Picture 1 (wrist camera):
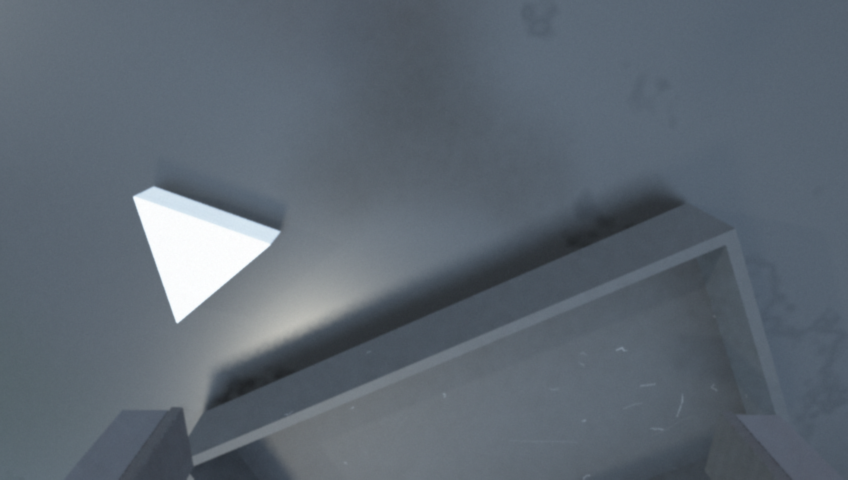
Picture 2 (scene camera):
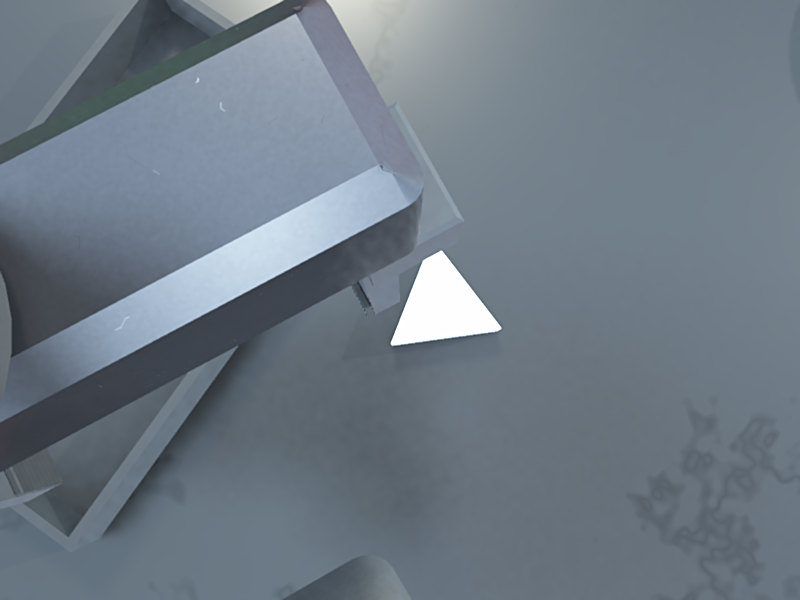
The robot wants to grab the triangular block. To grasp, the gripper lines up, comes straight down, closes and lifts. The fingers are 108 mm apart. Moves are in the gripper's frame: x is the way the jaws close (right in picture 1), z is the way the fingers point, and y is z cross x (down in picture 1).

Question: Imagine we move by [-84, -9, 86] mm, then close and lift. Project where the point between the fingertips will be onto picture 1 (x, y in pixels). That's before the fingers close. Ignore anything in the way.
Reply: [205, 246]

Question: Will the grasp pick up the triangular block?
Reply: Yes

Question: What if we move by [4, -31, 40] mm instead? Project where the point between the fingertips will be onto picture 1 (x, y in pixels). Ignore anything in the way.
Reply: [462, 234]

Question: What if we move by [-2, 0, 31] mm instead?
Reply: [436, 354]
